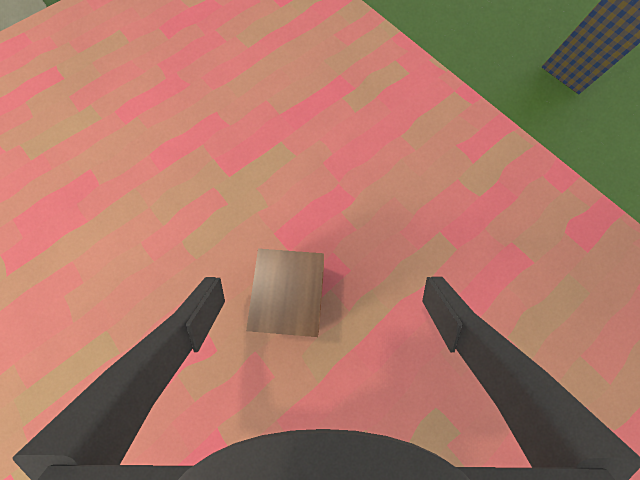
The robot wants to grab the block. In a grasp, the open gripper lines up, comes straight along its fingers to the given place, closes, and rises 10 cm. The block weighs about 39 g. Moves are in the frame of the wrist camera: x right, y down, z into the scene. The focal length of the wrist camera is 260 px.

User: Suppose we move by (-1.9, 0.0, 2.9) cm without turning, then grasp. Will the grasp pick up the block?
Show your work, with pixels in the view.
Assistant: Open fingertips: (210, 280) and (376, 280)
Their height above the table: 1.2 cm
Way in: clear.
The fingers overlap it by 4.5 cm from their tips.
Width at the pads: 3.6 cm
Once gripped, the pads press on it head-on.
Weight: about 39 g
Center of mass: (291, 293)
The pads can hold that.
Answer: Yes

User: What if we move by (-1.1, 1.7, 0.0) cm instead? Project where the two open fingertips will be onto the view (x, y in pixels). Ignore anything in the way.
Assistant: (202, 321) and (402, 321)

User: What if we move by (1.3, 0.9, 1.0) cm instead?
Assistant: (252, 302) and (440, 302)
